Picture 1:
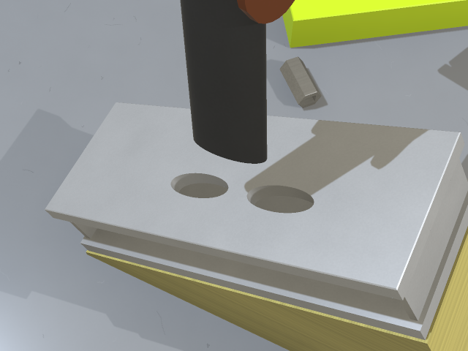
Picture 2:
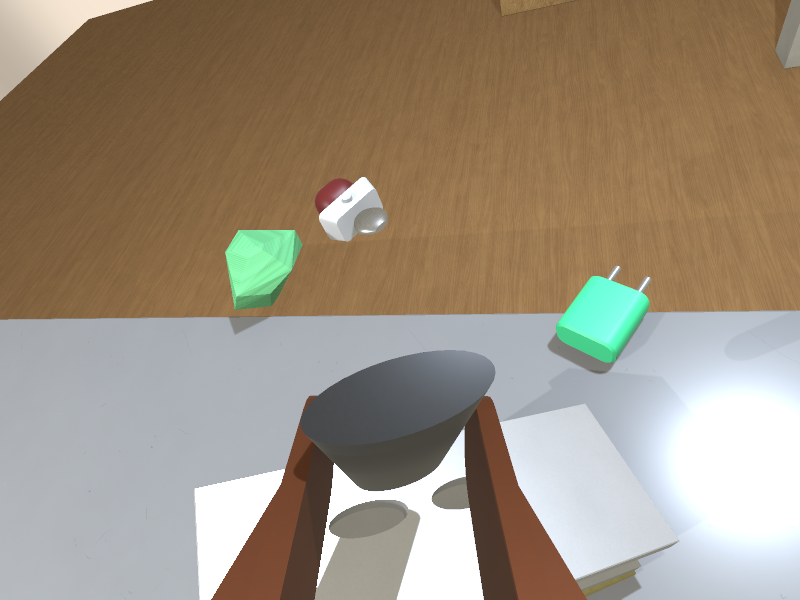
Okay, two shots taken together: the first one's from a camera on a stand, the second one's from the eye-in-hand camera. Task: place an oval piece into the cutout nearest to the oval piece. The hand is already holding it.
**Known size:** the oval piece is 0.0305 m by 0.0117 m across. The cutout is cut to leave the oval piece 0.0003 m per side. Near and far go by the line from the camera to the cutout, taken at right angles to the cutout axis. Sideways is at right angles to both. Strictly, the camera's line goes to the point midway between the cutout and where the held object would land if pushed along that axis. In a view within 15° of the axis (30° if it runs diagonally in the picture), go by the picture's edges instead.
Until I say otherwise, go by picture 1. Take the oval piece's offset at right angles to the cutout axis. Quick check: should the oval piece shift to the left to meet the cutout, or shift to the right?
It should shift to the right.
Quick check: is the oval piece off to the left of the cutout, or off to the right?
It's off to the left.
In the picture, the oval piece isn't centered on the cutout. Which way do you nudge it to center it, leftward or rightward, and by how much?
Rightward, 4.7 mm
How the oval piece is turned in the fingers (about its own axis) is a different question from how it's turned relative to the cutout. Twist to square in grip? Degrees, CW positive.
+18°
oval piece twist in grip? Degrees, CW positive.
-18°
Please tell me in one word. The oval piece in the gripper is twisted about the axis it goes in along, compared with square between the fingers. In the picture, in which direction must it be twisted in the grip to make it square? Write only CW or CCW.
CW
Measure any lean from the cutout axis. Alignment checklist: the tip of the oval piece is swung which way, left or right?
left
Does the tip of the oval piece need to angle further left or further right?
Further right
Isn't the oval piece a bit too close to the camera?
No
